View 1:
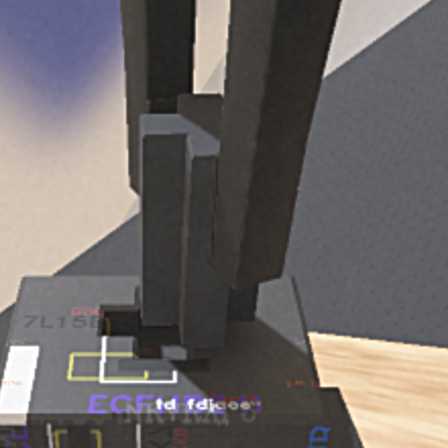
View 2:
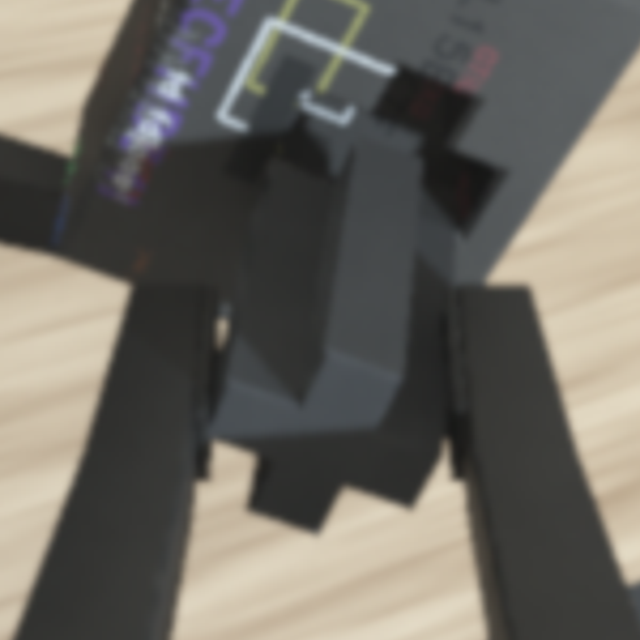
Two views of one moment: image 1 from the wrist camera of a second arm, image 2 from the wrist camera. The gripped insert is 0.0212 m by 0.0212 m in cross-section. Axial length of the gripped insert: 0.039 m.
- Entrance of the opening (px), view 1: (162, 320)
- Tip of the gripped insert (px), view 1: (196, 312)
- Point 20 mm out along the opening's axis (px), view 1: (162, 227)
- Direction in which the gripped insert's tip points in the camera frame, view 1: [-0.02, 0.72, 0.70]
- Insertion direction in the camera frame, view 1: [0.00, 0.78, 0.62]
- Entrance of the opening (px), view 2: (387, 167)
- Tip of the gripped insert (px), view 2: (354, 220)
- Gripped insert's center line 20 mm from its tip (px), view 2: (338, 327)
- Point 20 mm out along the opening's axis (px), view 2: (394, 275)
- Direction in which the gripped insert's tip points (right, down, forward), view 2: [0.09, -0.55, 0.83]
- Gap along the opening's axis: 2.4 mm
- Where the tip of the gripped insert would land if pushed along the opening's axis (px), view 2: (353, 208)
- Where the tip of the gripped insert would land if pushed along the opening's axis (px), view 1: (195, 323)

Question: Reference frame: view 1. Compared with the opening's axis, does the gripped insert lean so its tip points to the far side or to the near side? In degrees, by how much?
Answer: 5.6° to the far side

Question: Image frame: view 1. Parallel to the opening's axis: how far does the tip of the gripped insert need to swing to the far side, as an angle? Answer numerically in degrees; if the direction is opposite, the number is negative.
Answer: -5.6

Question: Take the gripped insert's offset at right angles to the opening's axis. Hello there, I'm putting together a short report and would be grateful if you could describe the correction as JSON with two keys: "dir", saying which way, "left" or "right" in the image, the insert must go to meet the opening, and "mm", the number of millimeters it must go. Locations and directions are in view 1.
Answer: {"dir": "left", "mm": 6.4}

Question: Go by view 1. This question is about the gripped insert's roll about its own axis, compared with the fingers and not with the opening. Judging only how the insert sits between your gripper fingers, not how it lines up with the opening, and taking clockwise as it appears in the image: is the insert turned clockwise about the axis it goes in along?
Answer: Yes

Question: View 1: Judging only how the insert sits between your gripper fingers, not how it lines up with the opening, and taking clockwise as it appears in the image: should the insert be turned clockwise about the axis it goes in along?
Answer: No

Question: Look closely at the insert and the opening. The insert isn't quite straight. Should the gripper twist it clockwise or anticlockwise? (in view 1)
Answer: clockwise

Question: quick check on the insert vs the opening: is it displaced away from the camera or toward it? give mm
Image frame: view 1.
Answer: toward the camera, 0.7 mm

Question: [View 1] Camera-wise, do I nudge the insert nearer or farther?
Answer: farther
